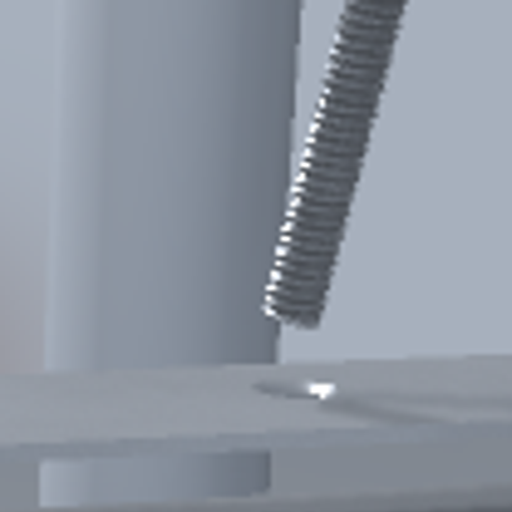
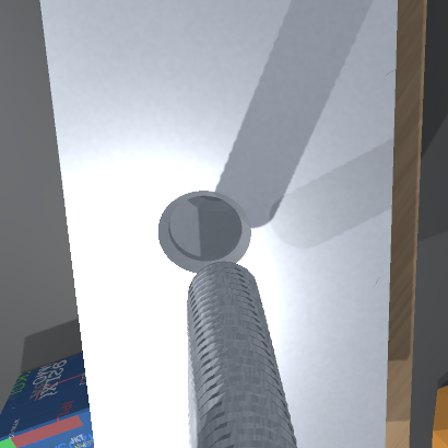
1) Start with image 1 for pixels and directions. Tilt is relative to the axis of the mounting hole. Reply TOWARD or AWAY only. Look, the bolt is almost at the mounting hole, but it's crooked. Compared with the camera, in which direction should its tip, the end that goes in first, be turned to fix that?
TOWARD
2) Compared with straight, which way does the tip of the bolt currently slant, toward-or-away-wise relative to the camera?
Away from the camera
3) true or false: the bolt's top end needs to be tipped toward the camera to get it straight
false
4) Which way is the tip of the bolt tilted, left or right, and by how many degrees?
Left, 12 degrees
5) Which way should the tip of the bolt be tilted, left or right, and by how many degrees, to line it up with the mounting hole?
Right, 12 degrees
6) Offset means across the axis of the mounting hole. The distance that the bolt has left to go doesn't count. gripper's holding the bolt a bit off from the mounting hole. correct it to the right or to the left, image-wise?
to the right
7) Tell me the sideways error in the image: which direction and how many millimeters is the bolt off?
Left, 1 mm
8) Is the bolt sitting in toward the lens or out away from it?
in
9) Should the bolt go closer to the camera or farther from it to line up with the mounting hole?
Farther
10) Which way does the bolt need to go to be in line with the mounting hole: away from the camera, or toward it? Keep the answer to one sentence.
It needs to go away from the camera.
